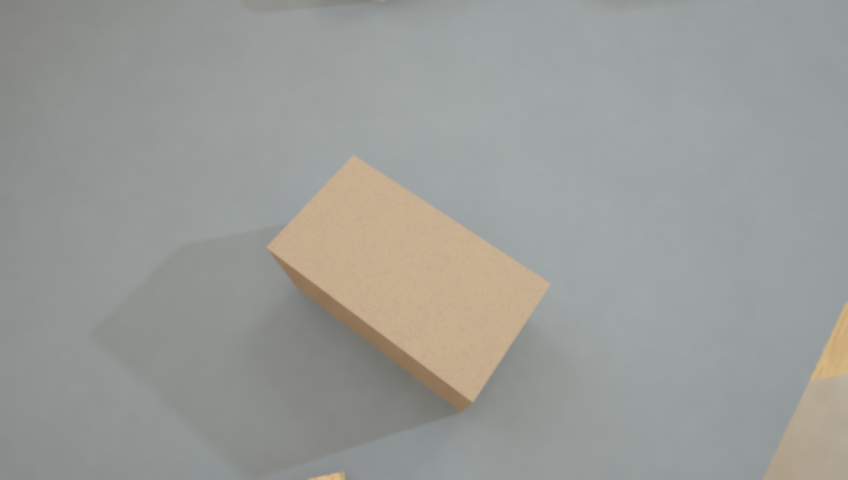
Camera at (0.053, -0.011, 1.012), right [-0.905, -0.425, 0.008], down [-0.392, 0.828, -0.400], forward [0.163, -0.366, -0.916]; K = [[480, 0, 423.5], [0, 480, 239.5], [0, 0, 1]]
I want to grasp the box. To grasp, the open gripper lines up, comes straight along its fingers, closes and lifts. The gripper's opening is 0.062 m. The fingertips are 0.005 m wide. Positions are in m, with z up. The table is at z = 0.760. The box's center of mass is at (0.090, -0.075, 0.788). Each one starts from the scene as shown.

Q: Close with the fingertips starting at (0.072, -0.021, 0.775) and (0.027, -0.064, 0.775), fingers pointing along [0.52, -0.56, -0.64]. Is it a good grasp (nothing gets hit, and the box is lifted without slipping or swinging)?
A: No.

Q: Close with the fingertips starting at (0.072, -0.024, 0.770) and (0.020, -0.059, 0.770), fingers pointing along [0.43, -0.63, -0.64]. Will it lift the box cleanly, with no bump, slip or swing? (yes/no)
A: no

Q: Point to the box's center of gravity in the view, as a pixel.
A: (408, 285)
